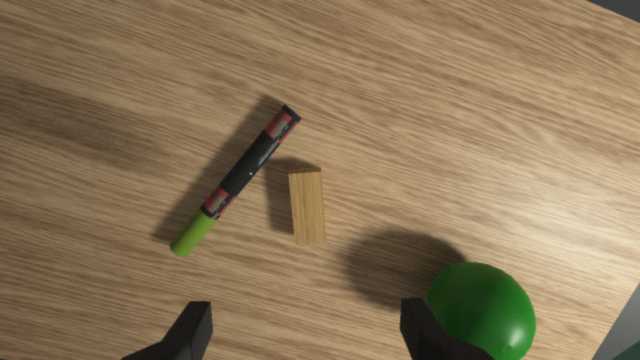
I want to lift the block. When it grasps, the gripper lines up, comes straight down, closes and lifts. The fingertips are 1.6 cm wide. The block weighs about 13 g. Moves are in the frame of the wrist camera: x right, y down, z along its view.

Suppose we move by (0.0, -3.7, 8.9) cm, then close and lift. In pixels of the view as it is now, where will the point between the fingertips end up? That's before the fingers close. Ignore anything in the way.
(311, 213)

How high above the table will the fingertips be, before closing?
2.2 cm

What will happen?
The fingers miss it, and close on air.
